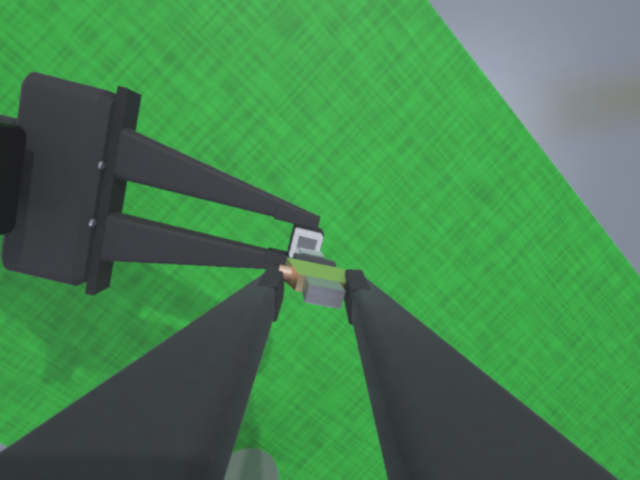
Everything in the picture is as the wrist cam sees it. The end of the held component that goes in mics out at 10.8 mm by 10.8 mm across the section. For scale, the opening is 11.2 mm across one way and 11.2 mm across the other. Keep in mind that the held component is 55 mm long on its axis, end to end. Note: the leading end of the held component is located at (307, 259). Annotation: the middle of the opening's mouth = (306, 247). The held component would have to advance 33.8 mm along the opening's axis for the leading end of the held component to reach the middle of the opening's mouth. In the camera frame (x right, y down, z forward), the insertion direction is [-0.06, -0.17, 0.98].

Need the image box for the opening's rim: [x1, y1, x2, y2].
[294, 235, 317, 258]

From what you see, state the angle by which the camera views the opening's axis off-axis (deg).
11 degrees

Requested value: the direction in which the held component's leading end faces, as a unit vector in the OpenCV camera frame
[-0.14, -0.19, 0.97]

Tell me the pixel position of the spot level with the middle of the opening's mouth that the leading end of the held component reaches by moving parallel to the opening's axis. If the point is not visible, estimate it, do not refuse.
(306, 246)

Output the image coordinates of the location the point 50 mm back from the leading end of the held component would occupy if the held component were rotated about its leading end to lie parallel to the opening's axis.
(311, 290)

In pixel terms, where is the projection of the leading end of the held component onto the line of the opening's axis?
(307, 260)

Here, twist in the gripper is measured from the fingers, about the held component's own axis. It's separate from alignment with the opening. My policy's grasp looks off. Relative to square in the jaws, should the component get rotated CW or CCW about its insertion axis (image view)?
CCW

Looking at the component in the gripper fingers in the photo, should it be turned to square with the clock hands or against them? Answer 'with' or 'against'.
against

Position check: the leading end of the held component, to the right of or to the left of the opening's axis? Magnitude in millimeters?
right, 0.1 mm

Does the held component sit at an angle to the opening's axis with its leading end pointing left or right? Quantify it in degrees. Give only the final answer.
left, 5 degrees

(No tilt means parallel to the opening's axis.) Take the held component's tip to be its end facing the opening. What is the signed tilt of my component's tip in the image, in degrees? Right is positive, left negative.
-5°

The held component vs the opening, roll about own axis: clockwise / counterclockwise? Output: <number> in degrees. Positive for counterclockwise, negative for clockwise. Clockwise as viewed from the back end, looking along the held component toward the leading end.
0

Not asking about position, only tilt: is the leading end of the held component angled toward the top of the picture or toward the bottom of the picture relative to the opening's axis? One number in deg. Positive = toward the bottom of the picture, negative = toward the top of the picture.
-1
